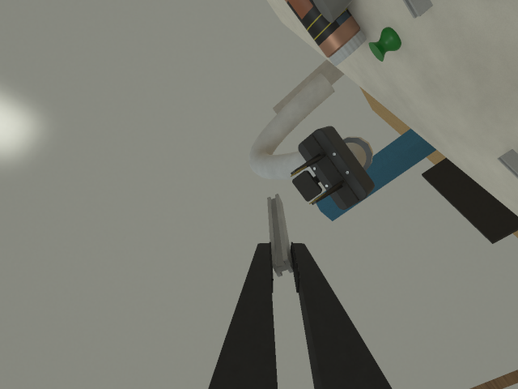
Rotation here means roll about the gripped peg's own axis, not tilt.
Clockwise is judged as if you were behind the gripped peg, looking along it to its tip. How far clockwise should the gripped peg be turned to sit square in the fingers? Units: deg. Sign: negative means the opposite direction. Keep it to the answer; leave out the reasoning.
+23.5
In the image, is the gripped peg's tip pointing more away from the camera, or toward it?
away
